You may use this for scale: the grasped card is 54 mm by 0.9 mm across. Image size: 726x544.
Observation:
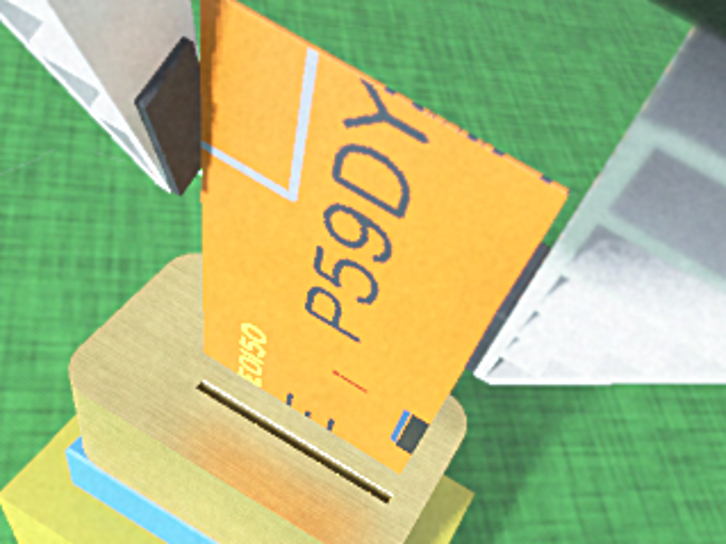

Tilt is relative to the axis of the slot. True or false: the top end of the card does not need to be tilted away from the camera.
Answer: False
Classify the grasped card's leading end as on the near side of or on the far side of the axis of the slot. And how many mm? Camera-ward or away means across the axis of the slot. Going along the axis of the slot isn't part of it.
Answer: Near side, 0.3 mm
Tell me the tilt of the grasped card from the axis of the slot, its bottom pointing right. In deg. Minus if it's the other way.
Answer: +1
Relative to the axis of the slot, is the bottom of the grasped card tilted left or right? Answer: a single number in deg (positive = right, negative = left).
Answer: +1
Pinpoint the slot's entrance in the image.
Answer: (293, 441)
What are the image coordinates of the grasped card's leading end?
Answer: (301, 411)
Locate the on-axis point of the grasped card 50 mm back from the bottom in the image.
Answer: (335, 271)
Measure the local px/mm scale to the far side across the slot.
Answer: 3.4
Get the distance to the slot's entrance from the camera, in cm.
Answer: 18.0 cm
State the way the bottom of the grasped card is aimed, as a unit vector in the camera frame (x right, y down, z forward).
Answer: [-0.16, 0.41, 0.90]
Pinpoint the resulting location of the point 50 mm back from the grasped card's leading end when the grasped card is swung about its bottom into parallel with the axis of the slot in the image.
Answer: (347, 254)
